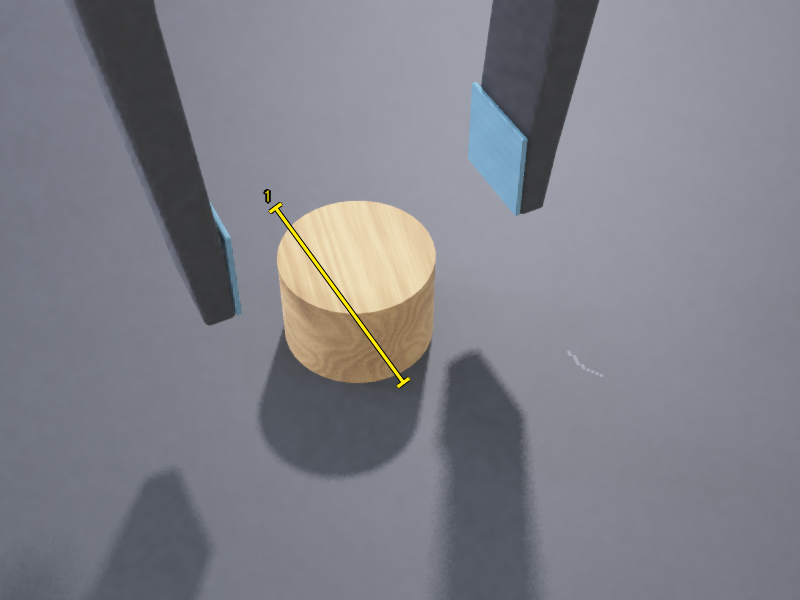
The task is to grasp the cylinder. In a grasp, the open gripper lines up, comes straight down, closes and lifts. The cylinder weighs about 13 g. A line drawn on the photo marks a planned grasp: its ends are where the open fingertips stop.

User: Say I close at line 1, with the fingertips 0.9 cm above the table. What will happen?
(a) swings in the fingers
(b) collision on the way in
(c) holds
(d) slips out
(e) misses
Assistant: c
